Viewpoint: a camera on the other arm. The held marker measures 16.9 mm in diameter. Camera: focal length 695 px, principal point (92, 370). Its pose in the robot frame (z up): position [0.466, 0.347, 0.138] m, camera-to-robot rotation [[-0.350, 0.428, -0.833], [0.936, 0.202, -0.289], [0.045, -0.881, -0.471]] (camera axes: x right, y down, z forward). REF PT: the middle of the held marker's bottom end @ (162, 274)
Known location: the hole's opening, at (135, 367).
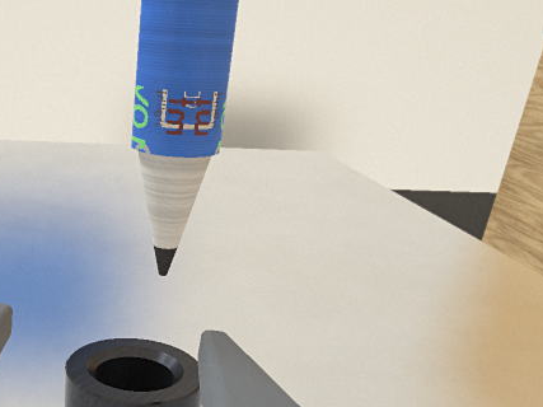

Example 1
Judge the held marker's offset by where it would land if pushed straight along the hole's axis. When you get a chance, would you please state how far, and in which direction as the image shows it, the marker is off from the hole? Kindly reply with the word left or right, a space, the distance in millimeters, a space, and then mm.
right 4.1 mm

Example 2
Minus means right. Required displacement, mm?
4.1 mm

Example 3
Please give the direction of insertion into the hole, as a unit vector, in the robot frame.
[0.00, 0.00, -1.00]

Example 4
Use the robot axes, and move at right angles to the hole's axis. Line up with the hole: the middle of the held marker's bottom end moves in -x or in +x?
+x

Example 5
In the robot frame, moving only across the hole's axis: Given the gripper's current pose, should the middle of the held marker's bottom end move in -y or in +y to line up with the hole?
-y

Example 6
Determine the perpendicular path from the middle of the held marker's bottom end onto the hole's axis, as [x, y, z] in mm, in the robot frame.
[4.5, -3.1, 0.0]

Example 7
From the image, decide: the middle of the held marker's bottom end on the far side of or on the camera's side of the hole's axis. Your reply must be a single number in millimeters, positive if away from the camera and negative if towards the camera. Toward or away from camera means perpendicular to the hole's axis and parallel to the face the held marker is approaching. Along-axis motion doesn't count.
3.6

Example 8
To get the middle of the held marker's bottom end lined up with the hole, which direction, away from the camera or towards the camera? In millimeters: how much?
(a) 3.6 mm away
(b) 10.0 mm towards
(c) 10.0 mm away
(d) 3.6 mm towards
d

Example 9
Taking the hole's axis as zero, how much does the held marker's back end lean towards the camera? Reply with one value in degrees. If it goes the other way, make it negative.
0

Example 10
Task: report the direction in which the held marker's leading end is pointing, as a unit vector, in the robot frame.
[0.00, 0.00, -1.00]
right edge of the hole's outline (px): (175, 371)
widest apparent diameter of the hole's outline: 80 px
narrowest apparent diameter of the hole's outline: 37 px
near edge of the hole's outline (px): (132, 386)
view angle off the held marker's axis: 70°
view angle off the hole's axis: 62°
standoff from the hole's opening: 20.5 mm
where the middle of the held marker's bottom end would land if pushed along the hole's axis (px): (154, 361)
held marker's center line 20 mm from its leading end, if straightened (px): (172, 177)
